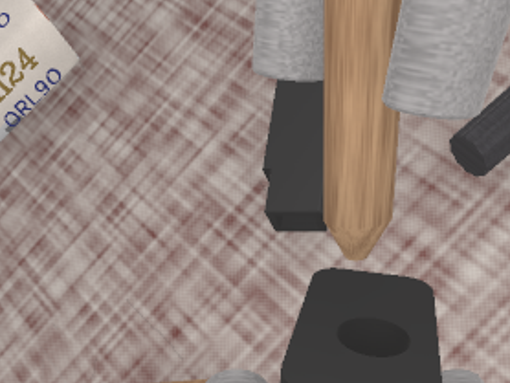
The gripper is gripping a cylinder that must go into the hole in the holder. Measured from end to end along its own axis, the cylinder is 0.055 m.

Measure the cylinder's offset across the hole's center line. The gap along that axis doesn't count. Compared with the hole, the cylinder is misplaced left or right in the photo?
Left

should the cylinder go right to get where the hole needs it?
yes

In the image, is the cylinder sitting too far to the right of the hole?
No

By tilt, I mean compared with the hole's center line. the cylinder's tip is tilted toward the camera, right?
yes

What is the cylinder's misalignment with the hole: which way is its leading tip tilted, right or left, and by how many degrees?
Right, 7 degrees

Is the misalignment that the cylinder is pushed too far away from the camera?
Yes
